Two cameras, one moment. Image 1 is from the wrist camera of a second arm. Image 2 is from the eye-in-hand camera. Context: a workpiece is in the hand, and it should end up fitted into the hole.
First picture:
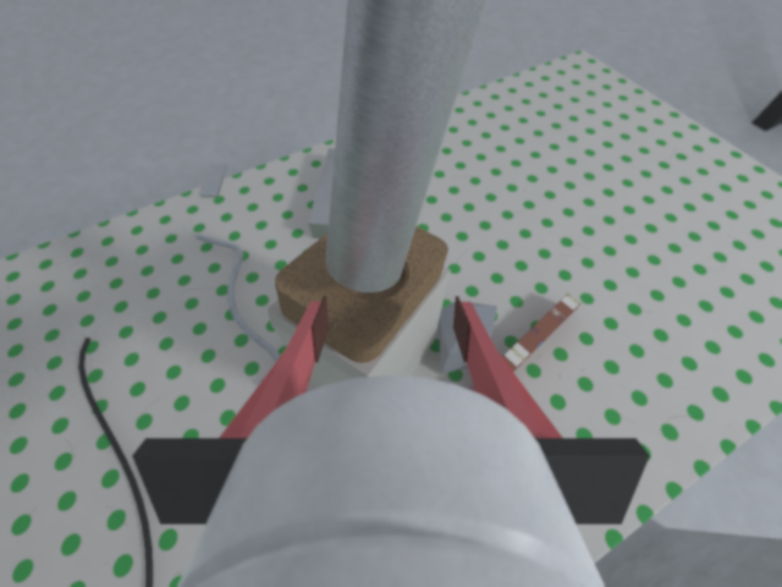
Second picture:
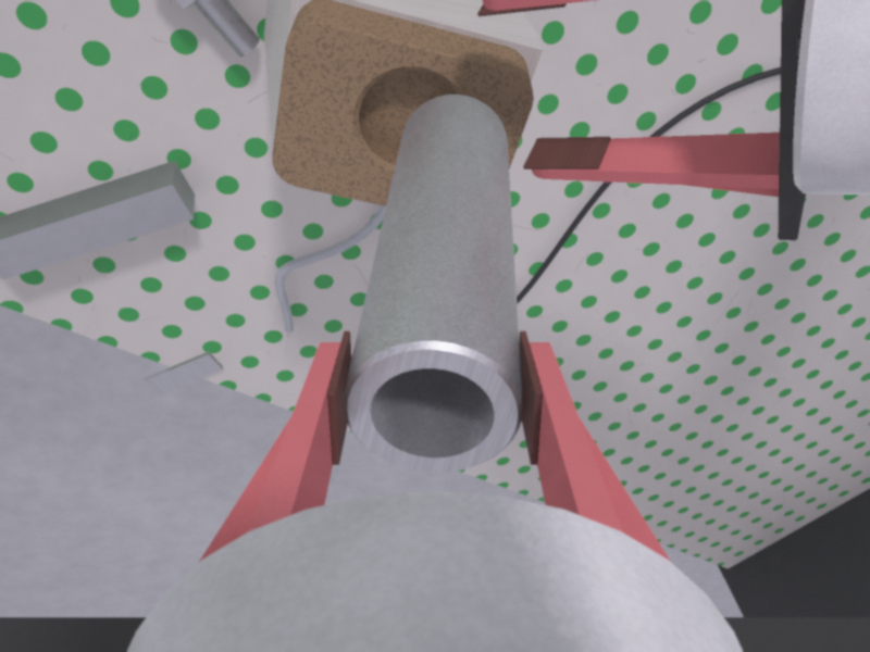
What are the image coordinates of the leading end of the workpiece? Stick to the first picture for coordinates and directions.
x=364, y=263
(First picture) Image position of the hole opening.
x=370, y=269
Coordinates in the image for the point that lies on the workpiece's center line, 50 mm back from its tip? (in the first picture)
x=382, y=172
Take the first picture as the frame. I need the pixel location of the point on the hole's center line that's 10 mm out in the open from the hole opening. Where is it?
x=371, y=256
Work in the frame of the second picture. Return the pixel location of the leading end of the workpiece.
x=454, y=146
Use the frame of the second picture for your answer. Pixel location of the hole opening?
x=411, y=123
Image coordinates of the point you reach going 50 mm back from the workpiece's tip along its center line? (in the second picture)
x=448, y=215
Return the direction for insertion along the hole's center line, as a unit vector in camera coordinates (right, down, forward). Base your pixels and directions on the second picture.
[0.00, -0.67, 0.74]
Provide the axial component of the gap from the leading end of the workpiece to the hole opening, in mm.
20.3 mm
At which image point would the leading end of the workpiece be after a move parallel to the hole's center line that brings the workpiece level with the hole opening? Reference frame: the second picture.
x=453, y=120
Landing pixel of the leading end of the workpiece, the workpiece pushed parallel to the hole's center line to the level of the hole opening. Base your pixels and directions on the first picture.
x=362, y=289
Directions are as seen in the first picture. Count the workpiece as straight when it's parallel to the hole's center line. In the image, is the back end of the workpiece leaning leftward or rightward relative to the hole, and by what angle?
Rightward, 5°
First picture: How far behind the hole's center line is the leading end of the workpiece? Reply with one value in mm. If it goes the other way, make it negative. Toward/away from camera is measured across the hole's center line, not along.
-15.3
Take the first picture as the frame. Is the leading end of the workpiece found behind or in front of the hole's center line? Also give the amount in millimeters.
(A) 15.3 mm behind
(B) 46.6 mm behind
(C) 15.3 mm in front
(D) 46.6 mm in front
C
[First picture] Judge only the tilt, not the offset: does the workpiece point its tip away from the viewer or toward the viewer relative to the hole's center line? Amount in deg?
Toward, 2 degrees
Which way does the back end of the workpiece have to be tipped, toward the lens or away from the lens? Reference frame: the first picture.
Toward the lens
